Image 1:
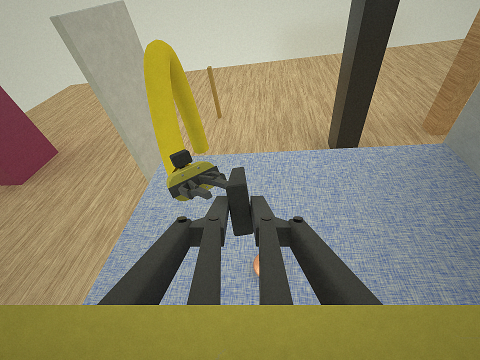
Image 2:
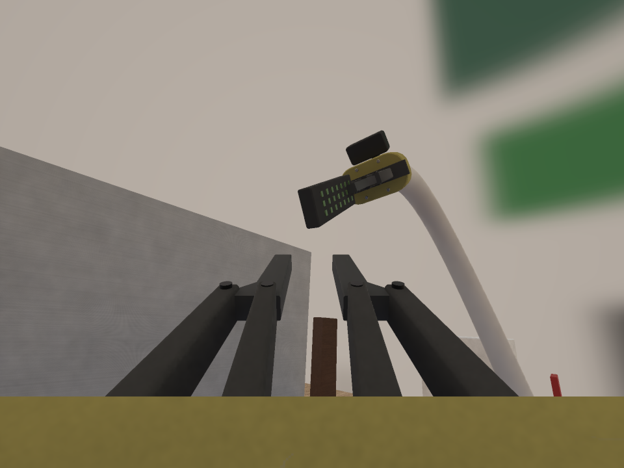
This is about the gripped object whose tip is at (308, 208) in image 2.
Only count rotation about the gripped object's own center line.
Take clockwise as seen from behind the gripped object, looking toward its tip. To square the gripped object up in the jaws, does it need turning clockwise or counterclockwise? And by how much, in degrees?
9 degrees clockwise

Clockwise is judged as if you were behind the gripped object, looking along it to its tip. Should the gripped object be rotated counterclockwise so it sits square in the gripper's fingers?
No
